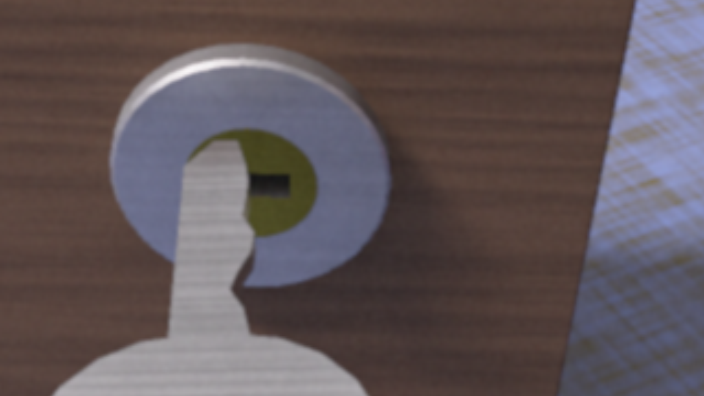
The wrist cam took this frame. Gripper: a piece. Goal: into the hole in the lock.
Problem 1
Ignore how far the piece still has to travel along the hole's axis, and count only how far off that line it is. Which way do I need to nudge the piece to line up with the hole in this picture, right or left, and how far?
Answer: Right, 2.5 mm
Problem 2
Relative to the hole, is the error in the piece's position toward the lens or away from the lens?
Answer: Toward the lens
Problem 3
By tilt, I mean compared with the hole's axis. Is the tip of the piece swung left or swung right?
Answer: It's swung left.
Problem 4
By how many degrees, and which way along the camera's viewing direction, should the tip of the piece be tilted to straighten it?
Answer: 6° away from the camera
